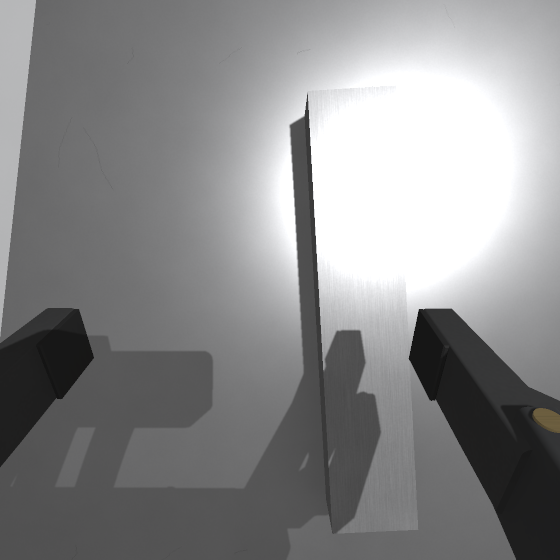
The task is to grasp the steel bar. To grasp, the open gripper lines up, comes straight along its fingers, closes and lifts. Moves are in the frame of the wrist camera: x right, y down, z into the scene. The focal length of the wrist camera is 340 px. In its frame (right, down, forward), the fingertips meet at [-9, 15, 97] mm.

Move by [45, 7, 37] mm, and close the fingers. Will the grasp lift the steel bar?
No.

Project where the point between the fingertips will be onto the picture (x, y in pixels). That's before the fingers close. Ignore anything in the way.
[371, 337]

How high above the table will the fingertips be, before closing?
28 mm
